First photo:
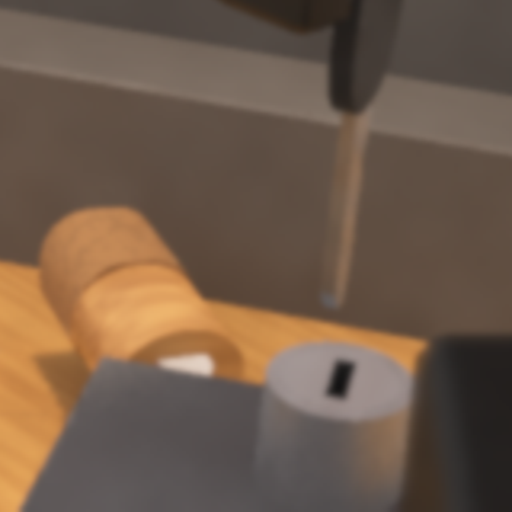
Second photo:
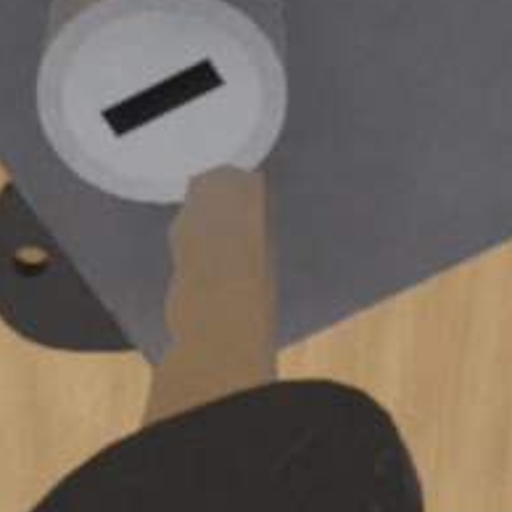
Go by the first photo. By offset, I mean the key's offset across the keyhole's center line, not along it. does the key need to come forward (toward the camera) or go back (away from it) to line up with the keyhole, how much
back, 3 mm
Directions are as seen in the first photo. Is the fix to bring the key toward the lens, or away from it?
Away from the lens, 3 mm.
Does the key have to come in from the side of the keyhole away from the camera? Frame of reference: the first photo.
No
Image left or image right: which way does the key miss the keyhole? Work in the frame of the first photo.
Image left
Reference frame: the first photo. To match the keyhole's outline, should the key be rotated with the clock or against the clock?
against
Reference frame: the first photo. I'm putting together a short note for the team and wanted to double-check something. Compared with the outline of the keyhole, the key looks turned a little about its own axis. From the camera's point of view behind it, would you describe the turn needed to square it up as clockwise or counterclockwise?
Counterclockwise
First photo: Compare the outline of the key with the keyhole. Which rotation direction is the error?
Clockwise
